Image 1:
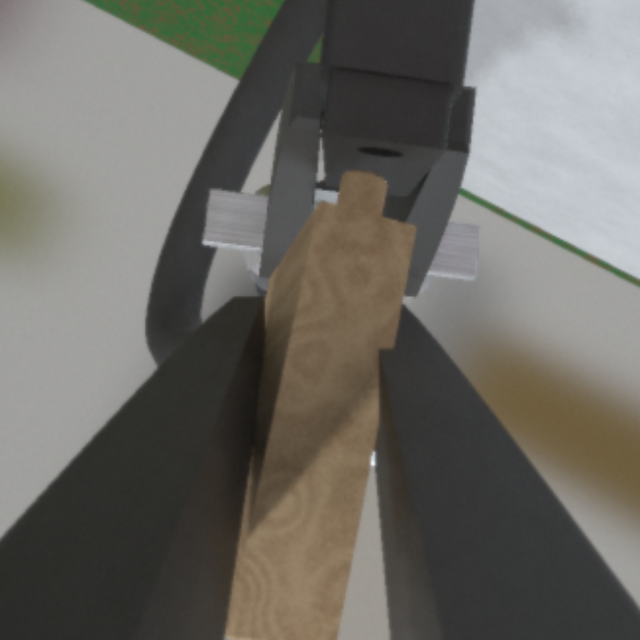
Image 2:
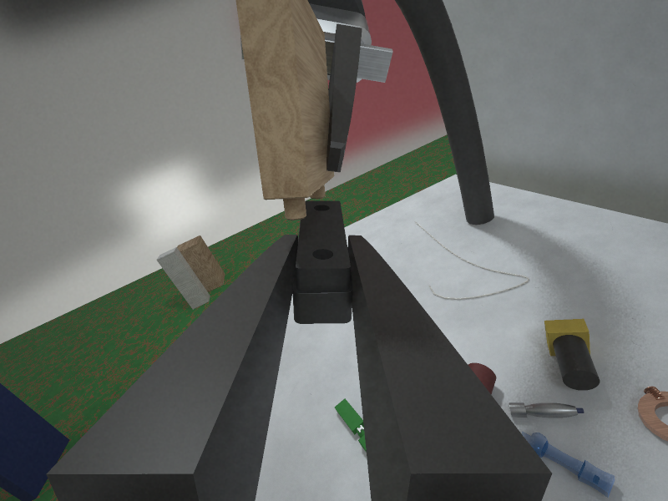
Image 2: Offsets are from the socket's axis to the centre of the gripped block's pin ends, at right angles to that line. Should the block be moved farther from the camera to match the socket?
No
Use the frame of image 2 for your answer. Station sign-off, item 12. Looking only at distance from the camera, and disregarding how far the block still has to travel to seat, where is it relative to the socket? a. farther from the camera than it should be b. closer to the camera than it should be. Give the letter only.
a
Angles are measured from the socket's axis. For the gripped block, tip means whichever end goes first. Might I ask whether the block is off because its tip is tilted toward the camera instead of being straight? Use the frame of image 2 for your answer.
Yes
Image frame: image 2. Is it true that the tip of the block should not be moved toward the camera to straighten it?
Yes
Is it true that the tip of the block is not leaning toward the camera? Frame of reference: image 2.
No
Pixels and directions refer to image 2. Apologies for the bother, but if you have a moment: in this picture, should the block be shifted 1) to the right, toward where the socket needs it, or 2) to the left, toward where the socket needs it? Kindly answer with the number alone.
1
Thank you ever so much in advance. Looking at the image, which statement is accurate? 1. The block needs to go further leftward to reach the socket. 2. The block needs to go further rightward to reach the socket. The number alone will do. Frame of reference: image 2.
2
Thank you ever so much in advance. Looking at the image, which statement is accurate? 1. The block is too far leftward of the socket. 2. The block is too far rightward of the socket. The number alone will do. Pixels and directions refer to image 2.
1
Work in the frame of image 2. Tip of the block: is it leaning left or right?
Right.
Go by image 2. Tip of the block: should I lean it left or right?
Left.
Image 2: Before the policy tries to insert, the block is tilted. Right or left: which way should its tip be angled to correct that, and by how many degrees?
Left, 5 degrees
